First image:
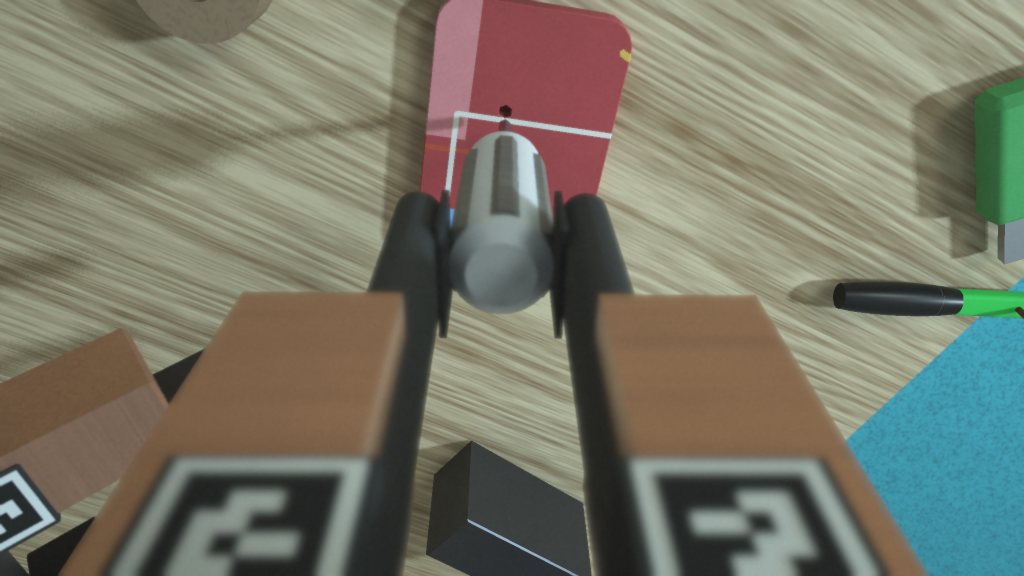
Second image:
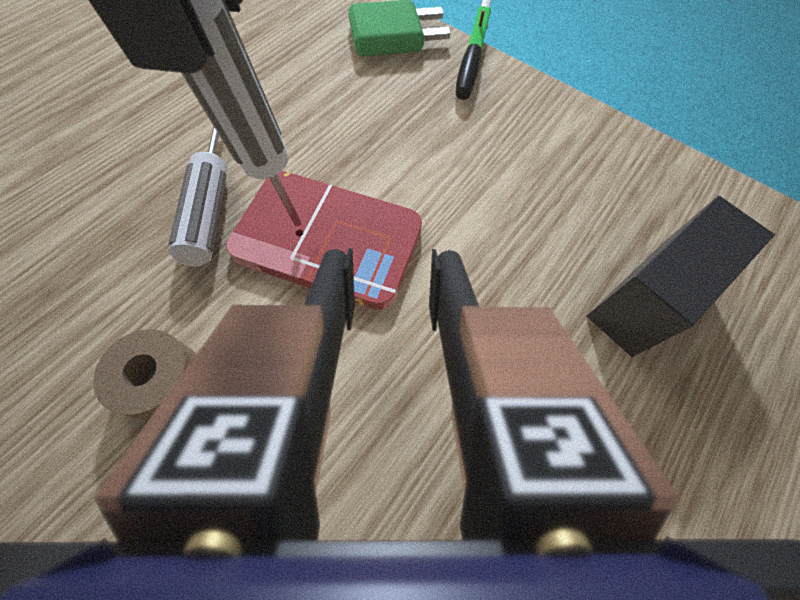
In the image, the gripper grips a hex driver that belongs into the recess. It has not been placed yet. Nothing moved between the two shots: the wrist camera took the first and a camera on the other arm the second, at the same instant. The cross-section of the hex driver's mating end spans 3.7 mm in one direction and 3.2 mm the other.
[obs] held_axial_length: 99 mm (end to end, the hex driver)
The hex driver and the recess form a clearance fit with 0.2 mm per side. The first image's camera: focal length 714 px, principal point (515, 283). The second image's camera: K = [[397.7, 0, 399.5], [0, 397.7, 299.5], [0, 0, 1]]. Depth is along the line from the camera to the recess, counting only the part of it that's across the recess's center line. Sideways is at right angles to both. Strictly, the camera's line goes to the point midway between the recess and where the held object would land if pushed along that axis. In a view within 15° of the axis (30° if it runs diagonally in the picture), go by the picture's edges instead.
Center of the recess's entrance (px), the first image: (505, 111)
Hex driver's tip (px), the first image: (504, 125)
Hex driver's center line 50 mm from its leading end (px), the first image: (503, 180)
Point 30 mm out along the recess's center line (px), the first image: (505, 150)
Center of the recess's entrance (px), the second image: (299, 233)
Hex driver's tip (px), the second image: (298, 223)
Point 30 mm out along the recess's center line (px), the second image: (285, 193)
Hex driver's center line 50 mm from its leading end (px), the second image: (255, 141)
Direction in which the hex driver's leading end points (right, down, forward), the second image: [0.07, 0.42, 0.90]
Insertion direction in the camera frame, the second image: [-0.03, 0.41, 0.91]
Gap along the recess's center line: 8.2 mm
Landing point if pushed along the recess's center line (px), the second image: (301, 233)
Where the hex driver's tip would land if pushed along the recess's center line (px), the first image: (504, 115)

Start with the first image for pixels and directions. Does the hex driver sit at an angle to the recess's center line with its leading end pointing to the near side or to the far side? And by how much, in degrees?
Far side, 6 deg

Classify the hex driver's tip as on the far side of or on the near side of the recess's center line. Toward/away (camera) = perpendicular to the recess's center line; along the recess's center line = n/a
Far side

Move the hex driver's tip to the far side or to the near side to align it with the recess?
Near side

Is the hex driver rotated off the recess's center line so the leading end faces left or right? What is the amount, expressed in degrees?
0 deg

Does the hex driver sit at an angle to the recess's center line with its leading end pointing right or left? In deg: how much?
0 deg

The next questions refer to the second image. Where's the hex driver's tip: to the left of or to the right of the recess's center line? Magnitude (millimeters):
Right, 0.8 mm

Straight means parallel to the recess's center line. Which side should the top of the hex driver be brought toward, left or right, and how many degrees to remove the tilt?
Right, 5°

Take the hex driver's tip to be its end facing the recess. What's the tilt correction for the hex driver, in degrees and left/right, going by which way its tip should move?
5° left

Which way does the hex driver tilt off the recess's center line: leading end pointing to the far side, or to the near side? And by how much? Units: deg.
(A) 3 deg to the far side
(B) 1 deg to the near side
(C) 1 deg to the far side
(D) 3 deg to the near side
D

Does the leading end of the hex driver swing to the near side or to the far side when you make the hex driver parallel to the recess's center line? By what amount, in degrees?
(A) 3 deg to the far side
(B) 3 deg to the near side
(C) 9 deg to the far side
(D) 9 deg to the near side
A
